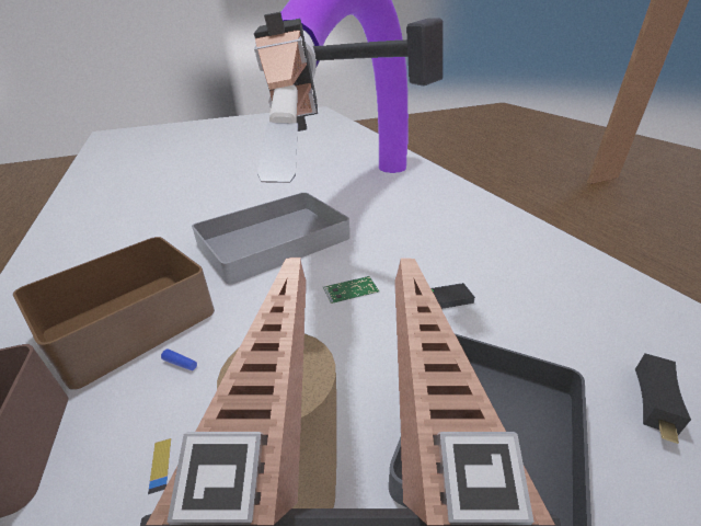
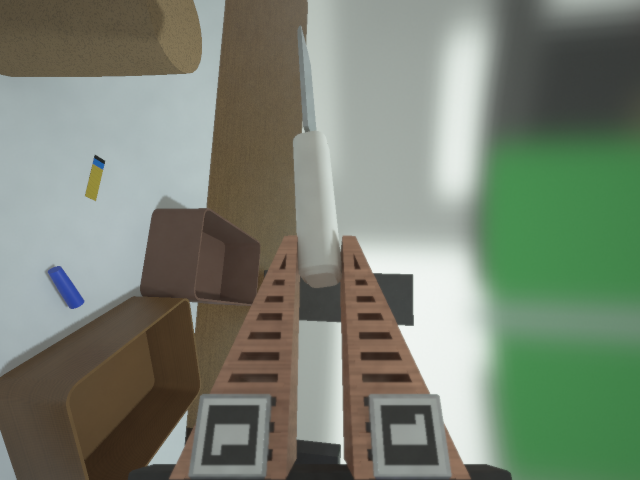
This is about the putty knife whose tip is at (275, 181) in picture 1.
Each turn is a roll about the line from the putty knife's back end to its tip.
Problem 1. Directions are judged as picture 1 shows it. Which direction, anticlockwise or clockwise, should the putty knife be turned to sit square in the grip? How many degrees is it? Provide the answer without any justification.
Anticlockwise, 12°
